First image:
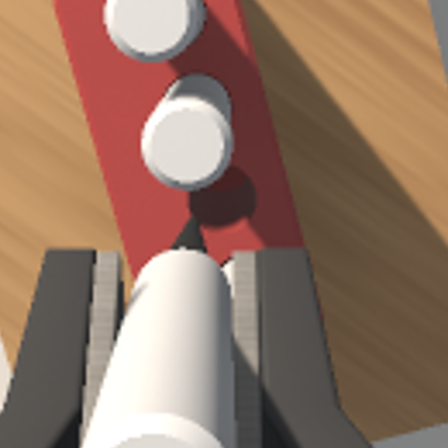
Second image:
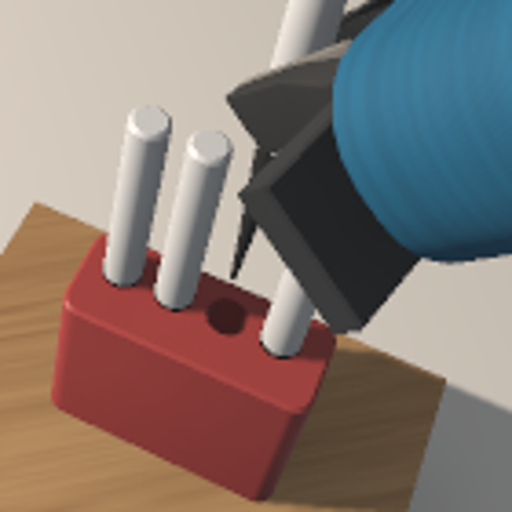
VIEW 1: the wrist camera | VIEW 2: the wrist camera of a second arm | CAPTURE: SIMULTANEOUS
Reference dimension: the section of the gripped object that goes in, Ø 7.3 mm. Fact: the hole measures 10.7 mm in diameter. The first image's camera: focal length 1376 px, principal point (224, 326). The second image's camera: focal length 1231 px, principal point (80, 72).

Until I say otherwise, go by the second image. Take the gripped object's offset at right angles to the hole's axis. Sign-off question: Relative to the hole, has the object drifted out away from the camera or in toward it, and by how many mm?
In toward the camera, 3.7 mm
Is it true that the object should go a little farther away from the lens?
Yes
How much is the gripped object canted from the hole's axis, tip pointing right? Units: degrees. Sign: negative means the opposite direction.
0
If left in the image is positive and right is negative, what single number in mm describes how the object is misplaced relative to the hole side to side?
+1.3 mm
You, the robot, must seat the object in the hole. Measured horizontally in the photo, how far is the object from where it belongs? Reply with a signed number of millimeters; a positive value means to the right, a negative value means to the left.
-1.3 mm
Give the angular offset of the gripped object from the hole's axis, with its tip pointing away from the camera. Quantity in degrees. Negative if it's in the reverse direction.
0
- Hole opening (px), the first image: (222, 198)
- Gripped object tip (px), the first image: (193, 221)
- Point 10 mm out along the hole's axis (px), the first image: (222, 208)
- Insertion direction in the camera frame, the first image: [0.00, -0.22, 0.97]
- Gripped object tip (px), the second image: (233, 277)
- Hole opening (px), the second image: (226, 316)
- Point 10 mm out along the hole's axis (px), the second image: (233, 295)
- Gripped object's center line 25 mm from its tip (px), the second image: (252, 214)
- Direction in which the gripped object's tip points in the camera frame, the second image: [-0.08, 0.68, 0.73]
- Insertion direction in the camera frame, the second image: [-0.08, 0.68, 0.73]
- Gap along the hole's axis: 22.4 mm
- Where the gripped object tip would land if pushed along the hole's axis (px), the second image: (218, 327)
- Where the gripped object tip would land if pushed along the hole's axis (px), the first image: (196, 199)
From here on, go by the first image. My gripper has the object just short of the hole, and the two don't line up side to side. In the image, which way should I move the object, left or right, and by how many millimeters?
Right, 3.9 mm
